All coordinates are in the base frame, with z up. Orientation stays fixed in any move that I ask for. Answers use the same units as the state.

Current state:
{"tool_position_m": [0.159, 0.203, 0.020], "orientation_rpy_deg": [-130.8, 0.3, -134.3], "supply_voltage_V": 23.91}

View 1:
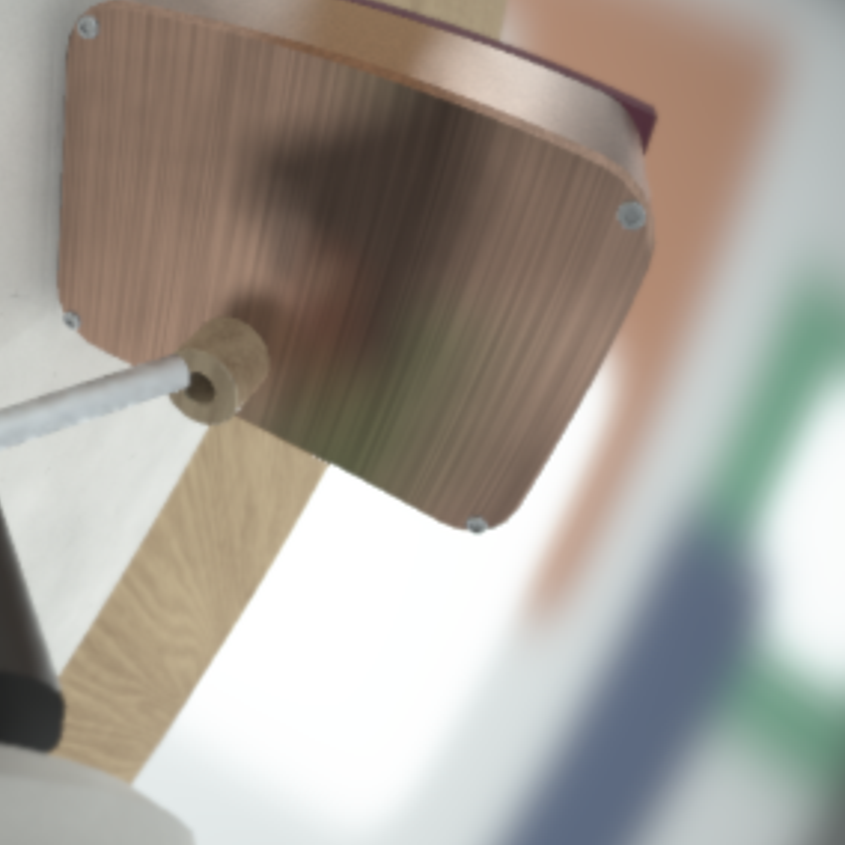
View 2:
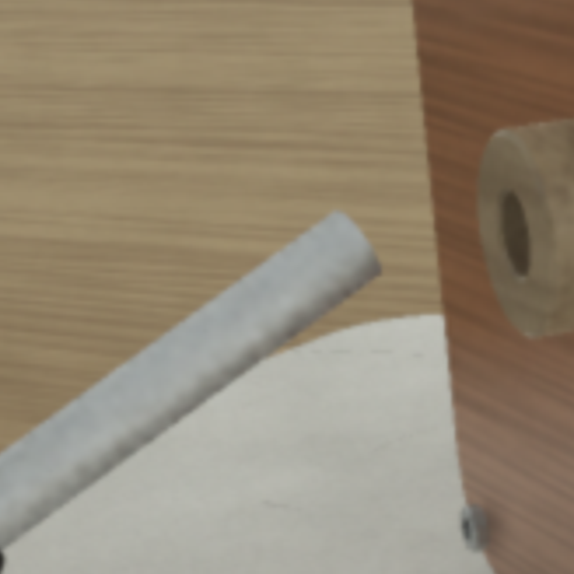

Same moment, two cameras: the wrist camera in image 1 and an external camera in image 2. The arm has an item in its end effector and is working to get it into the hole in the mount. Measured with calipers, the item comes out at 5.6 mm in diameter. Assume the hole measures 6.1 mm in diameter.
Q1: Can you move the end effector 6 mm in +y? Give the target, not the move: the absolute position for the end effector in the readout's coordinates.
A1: [0.159, 0.209, 0.020]
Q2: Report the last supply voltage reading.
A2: 23.91 V
